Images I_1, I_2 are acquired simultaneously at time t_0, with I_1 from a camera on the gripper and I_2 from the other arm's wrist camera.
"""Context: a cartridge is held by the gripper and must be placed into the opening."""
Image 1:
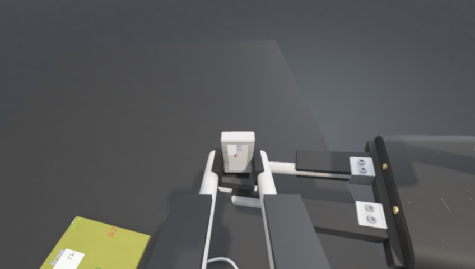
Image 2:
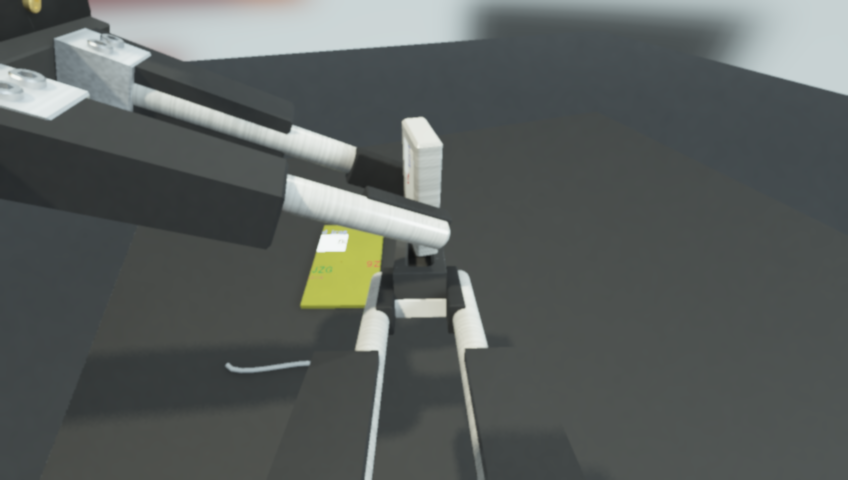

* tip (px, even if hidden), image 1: (237, 168)
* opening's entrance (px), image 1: (235, 172)
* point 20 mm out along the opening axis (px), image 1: (231, 161)
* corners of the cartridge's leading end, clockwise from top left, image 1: (225, 165), (249, 165), (249, 171), (225, 171)
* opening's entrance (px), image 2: (419, 249)
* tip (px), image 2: (420, 238)
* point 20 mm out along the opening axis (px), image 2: (418, 208)
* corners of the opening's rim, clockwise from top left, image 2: (407, 236), (430, 235), (432, 265), (406, 265)
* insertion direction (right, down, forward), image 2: [0.02, 0.87, 0.49]
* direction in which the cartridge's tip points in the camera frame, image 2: [0.00, 0.77, 0.64]
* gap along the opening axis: 7 mm
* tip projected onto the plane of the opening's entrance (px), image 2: (420, 253)
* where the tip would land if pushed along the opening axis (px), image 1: (239, 172)

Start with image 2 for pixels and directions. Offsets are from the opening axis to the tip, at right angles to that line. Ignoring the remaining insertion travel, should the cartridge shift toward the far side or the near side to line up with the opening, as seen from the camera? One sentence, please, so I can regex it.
It should shift toward the far side.

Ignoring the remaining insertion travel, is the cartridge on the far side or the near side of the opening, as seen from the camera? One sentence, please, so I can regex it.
It is on the near side.

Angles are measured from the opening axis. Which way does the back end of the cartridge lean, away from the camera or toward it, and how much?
Toward the camera, 10.1 degrees.

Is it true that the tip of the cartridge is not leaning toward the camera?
Yes

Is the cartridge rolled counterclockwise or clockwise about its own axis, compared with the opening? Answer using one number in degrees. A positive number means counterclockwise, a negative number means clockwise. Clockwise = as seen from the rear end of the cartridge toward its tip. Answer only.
12.8

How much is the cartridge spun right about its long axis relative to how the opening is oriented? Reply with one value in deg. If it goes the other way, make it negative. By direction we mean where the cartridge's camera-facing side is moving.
12.8

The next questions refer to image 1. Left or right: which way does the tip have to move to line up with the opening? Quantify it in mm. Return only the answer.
left, 3 mm
